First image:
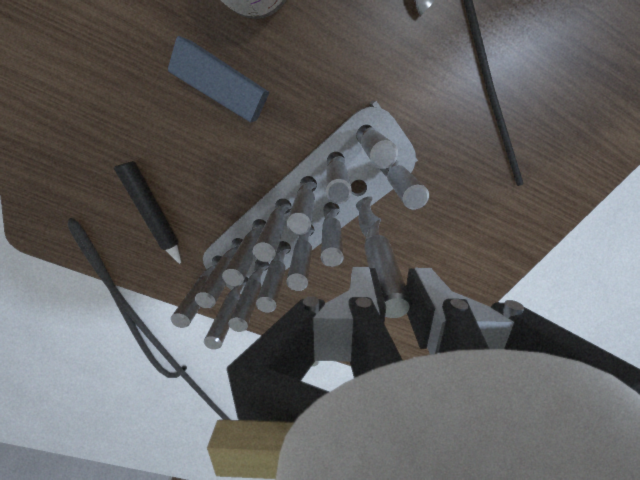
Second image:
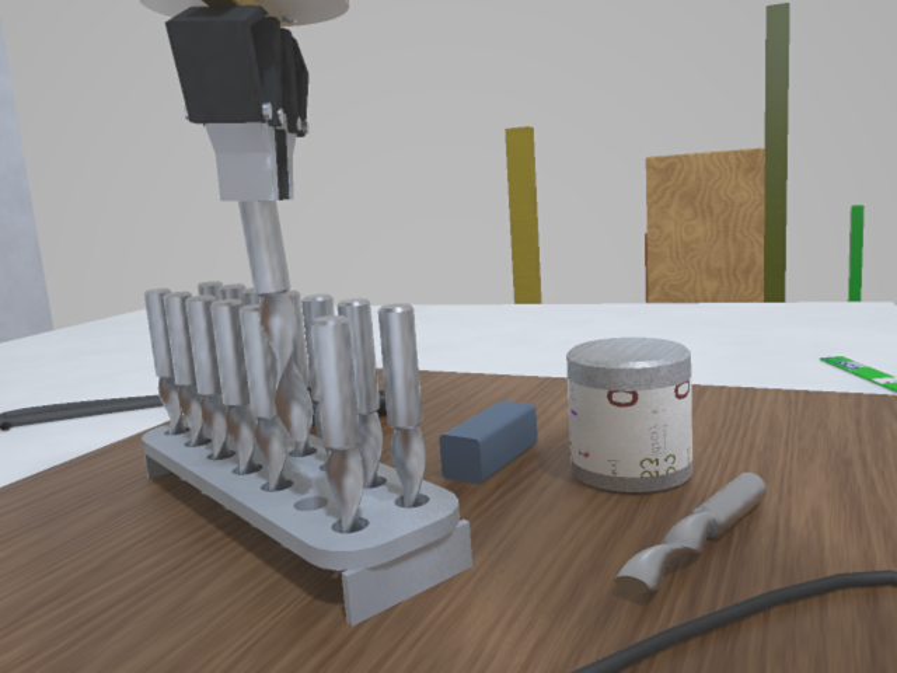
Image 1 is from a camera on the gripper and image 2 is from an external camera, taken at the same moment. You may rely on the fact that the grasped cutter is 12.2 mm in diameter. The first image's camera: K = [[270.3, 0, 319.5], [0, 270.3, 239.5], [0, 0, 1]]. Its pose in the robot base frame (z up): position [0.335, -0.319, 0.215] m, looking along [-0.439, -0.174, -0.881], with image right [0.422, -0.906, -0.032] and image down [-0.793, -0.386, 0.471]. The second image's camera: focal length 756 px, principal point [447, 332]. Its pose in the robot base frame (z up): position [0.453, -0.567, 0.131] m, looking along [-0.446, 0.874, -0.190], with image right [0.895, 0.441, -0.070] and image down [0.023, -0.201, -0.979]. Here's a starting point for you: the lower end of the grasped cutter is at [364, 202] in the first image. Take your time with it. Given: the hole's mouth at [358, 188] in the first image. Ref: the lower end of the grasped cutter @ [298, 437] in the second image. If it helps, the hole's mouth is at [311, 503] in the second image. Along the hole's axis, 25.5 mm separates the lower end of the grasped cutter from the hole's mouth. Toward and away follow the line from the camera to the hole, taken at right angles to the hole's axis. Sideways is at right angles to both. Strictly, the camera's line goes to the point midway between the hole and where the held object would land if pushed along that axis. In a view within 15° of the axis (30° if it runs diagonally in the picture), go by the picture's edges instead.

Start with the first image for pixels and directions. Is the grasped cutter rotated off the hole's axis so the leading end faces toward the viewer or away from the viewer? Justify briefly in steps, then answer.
Leading end at [364, 202]
50 mm back along its center line: [376, 243]
If it were straight, that would be at [375, 238]
The difference has a component of 5.3 px away from the viewer
At about 1.79 px/mm, that's 5.3 / 1.79 = 3.0 mm
Its rear end leans asin(3.0 / 50) = 3° that way, so its leading end points toward the viewer
=> Toward
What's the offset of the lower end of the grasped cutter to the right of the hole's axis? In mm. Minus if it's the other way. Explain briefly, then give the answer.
Leading end at [364, 202], hole at [358, 188]
Gap along the axis ≈ 25.5 mm
Pushed straight in, it lands at [360, 189]
Its miss has a component of 1.1 px to the right
Scale that way ≈ 1.4 px/mm
Offset = 1.1 / 1.4 = 0.8 mm
=> +0.8
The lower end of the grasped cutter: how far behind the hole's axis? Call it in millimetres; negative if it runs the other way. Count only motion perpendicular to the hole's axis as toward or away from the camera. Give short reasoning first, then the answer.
The first image: leading end at [364, 202], hole at [358, 188]
The second image: leading end at [298, 437], hole at [311, 503]
Let g be the gap along the axis, d the offset away from the first image's camera, and s the offset to the right in the first image
s ≈ 0.8 mm
In the first image it looks 9.6 mm out along the axis: 0.31 g + 0.95 d - 0.01 s = 9.6
In the second image it looks 23.2 mm out along the axis: 0.92 g - 0.05 d - 0.38 s = 23.2
Solving: g = 25.6 mm, d = 1.7 mm
=> +1.7
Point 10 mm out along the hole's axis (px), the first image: [359, 192]
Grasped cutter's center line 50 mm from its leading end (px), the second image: [274, 297]
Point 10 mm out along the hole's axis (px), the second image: [308, 477]
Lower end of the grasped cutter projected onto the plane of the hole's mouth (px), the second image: [306, 505]
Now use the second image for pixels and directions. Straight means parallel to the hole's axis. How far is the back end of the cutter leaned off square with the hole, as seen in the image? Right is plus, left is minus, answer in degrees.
-3°
